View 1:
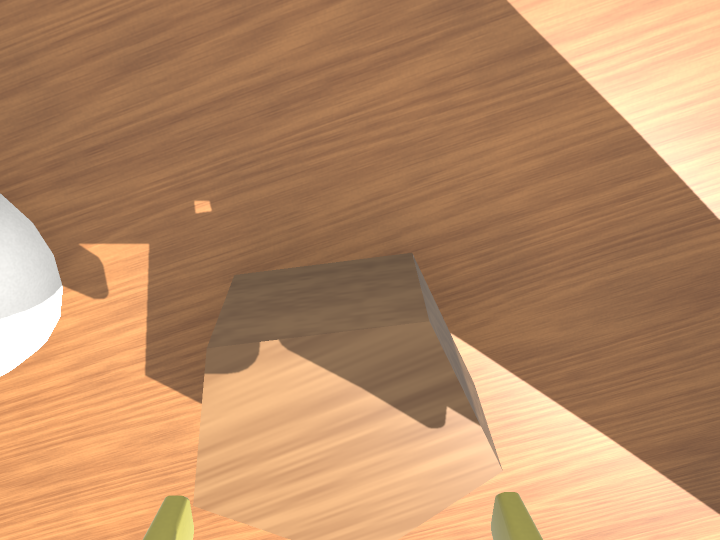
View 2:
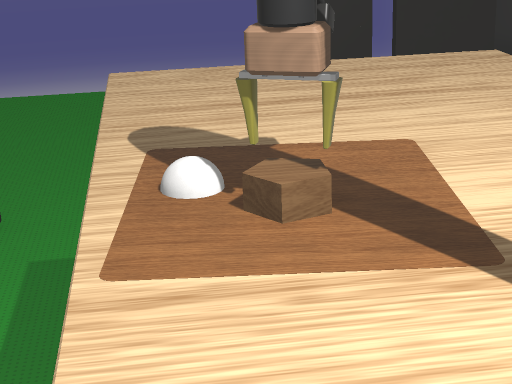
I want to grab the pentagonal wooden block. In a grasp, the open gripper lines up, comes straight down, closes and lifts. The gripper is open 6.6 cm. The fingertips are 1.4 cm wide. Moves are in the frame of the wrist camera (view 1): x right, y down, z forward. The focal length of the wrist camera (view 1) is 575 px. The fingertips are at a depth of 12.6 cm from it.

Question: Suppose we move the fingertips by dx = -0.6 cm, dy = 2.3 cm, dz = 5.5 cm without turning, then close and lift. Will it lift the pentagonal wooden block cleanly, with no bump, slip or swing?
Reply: No
